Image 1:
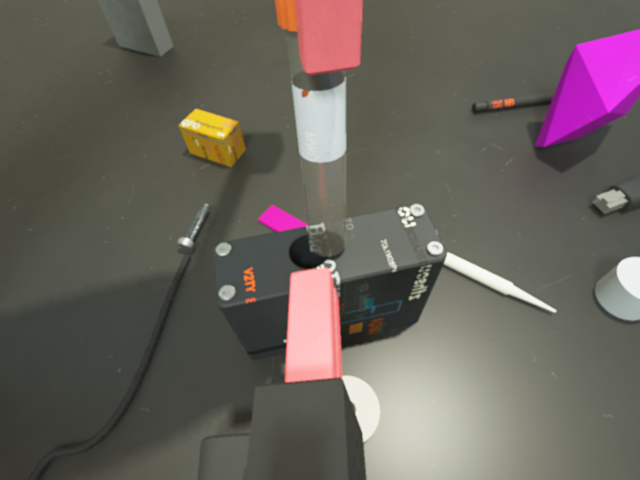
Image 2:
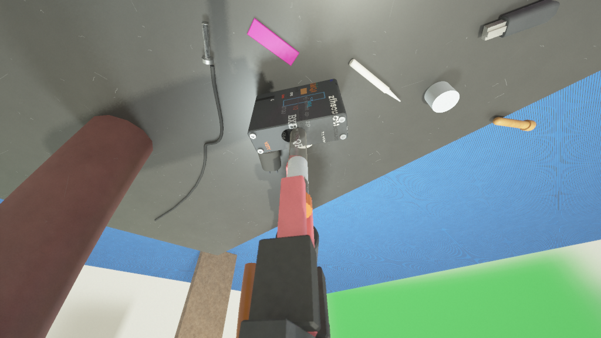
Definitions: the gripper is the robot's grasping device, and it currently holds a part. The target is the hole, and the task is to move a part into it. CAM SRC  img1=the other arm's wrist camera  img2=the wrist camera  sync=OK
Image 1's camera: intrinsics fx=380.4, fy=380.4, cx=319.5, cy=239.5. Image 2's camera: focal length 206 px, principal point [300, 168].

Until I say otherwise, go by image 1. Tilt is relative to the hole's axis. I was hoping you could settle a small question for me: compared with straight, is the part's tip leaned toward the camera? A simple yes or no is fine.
Yes

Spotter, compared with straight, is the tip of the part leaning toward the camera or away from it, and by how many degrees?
Toward the camera, 9°

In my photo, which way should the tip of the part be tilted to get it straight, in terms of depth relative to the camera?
Away from the camera

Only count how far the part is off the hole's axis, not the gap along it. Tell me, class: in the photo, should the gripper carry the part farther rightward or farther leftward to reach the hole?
It should carry it farther leftward.

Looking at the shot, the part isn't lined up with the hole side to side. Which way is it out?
Right

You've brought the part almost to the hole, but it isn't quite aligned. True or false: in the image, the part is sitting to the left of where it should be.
False

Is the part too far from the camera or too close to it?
Too far from the camera, by 2 mm.
